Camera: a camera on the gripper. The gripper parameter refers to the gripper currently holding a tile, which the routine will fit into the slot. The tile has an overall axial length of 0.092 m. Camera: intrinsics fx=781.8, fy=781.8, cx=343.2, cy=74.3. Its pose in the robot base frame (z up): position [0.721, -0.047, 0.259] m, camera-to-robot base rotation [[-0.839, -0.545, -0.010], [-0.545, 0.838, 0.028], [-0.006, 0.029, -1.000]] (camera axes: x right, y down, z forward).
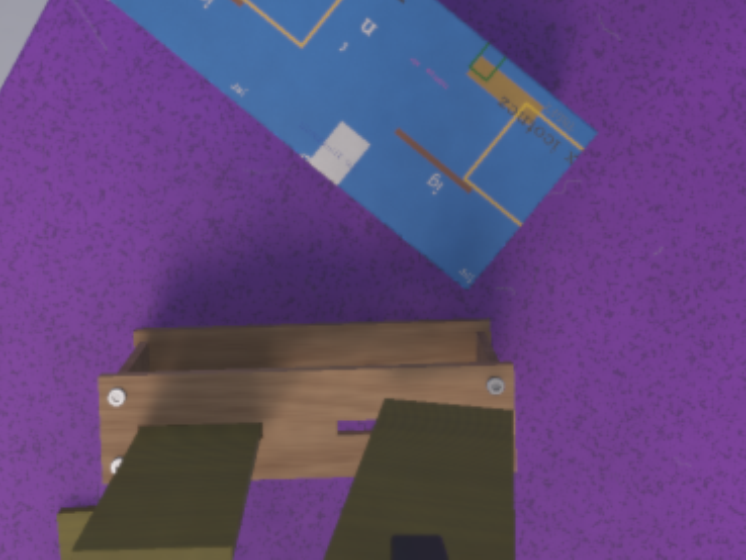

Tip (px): [448, 409]
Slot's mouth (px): [399, 426]
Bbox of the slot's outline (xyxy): [337, 417, 461, 435]
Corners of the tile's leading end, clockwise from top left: [384, 397], [513, 409], [513, 422], [384, 410]
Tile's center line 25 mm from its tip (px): [440, 454]
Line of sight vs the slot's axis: 26°
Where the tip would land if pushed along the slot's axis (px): [443, 392]
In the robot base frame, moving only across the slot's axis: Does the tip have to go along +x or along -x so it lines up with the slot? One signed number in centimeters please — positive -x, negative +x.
-0.50
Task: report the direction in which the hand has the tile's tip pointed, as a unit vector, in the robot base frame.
[-0.18, -0.09, -0.98]
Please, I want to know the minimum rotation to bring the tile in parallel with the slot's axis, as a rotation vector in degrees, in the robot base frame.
[5, -10, 0]
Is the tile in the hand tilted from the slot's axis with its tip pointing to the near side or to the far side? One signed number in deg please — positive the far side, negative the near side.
+4
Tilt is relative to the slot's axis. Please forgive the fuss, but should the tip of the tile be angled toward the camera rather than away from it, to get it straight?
Yes
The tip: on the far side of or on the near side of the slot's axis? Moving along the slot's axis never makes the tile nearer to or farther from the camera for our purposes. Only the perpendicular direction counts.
Near side
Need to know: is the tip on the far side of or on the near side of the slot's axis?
Near side
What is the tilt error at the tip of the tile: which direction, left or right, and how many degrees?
Right, 11°
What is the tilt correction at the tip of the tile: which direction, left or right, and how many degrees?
Left, 11°
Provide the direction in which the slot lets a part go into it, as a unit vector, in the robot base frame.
[0.00, 0.00, -1.00]
